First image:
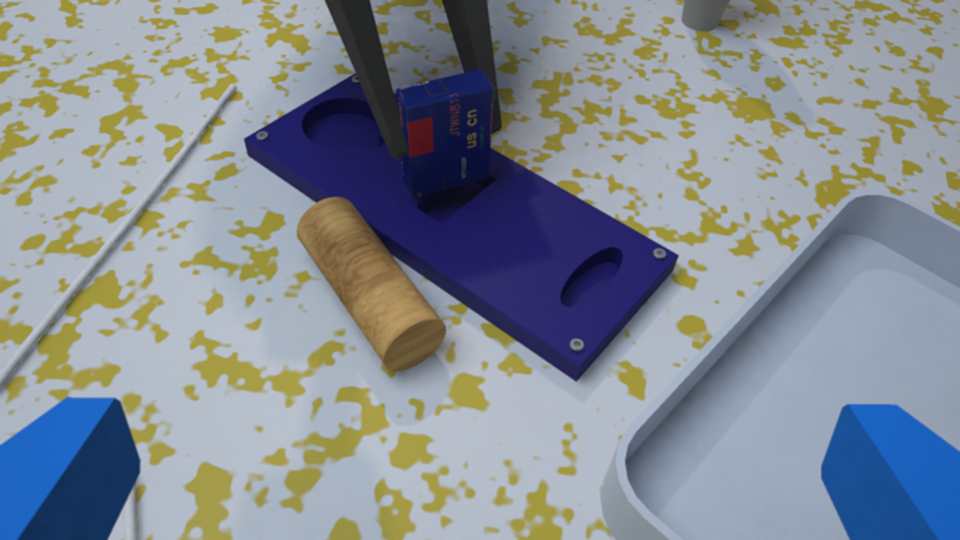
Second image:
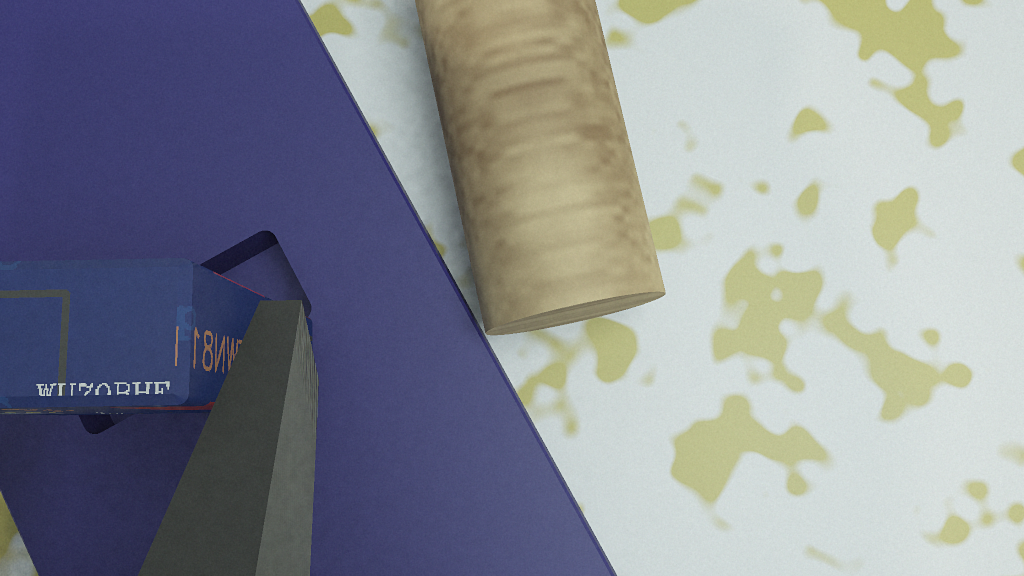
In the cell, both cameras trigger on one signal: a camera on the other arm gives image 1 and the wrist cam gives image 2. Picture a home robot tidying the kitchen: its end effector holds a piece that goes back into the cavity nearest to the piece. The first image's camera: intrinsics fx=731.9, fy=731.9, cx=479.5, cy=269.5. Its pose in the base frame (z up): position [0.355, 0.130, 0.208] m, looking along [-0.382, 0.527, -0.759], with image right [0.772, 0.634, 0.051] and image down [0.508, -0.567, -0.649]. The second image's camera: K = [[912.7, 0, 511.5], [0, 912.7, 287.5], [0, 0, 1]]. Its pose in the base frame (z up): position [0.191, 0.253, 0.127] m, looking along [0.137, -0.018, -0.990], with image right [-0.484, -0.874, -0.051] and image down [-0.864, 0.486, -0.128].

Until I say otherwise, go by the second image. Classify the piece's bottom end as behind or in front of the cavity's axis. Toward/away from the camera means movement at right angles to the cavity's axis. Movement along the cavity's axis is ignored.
In front

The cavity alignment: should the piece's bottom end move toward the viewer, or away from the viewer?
Away

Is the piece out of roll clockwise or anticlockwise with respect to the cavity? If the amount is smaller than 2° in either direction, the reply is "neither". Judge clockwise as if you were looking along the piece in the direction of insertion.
Clockwise

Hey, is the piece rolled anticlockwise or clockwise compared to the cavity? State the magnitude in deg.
Clockwise, 28°

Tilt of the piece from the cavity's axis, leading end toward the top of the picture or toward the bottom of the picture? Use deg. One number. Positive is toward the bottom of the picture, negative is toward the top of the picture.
1

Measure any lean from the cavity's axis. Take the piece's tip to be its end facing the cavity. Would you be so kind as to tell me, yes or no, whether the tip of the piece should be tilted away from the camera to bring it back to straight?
No
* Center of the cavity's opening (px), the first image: (457, 192)
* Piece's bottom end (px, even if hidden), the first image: (446, 179)
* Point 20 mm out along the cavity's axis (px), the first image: (458, 153)
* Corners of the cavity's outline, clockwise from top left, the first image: (414, 206), (471, 163), (497, 178), (441, 224)
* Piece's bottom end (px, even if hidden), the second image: (187, 366)
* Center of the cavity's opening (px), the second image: (180, 331)
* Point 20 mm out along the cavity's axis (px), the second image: (106, 316)
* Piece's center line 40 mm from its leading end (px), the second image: (12, 337)
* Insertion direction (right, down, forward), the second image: [0.05, 0.13, 0.99]
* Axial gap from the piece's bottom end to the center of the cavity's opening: 3.7 mm
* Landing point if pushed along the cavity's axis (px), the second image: (199, 367)
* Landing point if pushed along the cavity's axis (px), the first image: (446, 186)

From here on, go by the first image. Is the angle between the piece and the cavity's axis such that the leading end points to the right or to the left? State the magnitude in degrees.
Right, 2°

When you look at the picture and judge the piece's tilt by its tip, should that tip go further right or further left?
The tip should go further left.
